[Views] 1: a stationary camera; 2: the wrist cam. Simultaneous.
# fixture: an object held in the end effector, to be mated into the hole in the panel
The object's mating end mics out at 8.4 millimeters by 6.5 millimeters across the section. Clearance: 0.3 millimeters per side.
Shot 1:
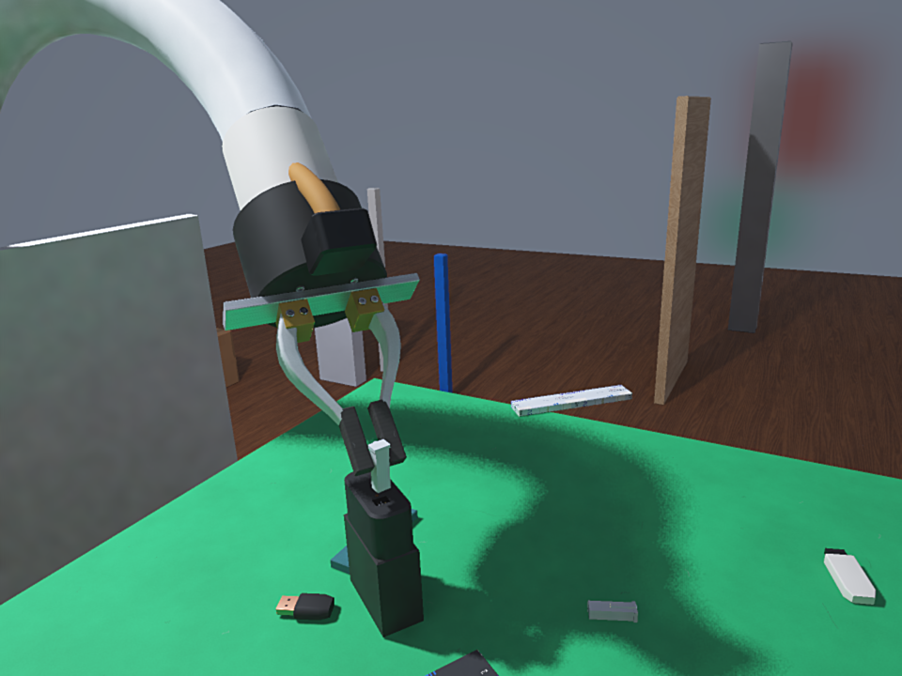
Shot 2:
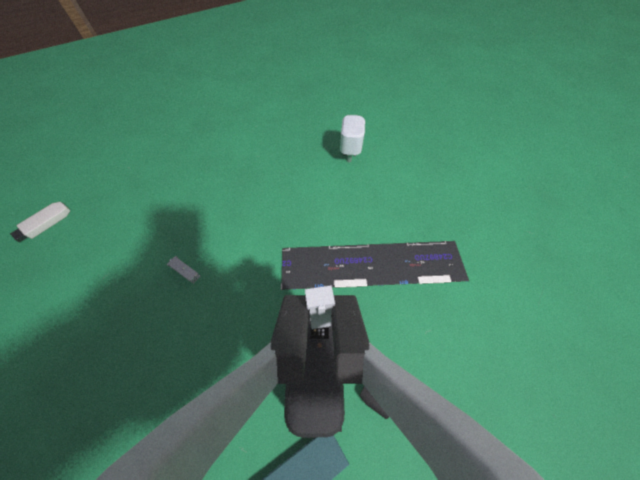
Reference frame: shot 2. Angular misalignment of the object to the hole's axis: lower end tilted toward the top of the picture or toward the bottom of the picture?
down

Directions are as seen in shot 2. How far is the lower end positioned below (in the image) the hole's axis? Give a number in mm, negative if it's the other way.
-2.7

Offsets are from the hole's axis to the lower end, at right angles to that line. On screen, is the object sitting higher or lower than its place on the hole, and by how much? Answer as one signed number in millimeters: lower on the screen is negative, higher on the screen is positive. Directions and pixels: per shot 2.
+2.7 mm

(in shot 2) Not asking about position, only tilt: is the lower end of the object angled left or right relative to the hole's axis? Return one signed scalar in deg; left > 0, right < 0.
0

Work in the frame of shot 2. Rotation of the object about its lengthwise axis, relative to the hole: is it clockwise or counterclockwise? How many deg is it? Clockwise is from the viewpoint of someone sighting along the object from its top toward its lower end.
9° counterclockwise

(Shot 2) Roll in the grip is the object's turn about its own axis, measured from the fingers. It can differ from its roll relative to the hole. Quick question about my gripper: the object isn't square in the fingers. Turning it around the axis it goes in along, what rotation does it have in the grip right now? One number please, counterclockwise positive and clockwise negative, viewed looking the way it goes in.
9°
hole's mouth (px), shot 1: [381, 501]
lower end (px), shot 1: [381, 488]
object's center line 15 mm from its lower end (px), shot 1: [380, 465]
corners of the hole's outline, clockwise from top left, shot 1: [371, 500], [386, 495], [390, 501], [376, 506]
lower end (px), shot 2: [320, 320]
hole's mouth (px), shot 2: [319, 331]
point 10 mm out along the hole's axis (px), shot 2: [319, 326]
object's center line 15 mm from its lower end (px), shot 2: [319, 309]
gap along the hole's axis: 10.2 mm
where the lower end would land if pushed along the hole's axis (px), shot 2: [320, 325]
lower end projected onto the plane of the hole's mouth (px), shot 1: [382, 503]

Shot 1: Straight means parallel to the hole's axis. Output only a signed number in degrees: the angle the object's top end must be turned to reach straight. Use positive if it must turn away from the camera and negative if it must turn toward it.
3

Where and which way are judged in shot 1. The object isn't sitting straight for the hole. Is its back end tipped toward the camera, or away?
Toward
